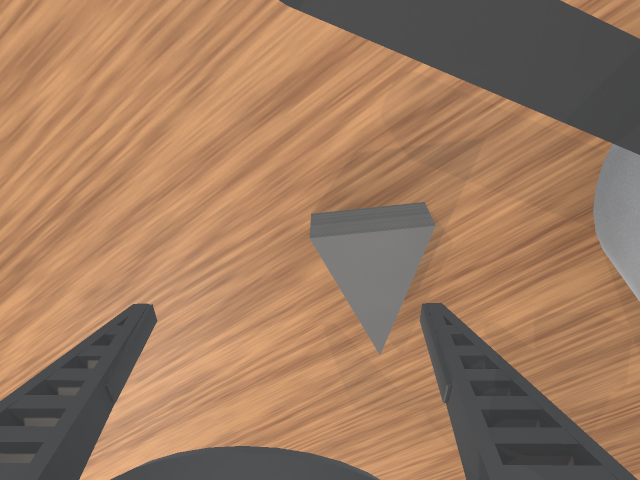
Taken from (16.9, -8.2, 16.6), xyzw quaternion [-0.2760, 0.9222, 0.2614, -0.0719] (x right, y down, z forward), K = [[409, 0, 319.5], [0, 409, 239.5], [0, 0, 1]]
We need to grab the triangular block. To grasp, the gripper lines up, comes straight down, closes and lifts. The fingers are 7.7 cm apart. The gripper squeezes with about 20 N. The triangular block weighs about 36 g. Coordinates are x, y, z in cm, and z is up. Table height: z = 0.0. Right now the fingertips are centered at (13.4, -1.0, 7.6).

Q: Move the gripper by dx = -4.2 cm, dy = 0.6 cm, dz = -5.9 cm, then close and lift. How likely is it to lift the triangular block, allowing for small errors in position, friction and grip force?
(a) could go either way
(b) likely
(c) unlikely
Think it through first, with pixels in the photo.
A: Open fingertips: (286, 271) and (458, 270)
Their height above the table: 1.7 cm
Way in: clear.
The fingers overlap it by 0.4 cm from their tips.
Width at the pads: 3.7 cm
Once gripped, the pads press on it about 20° from head-on.
Weight: about 36 g
Center of mass: (372, 264), 0.1 cm horizontally from the middle of where it's gripped
The pads can hold that.
Answer: b
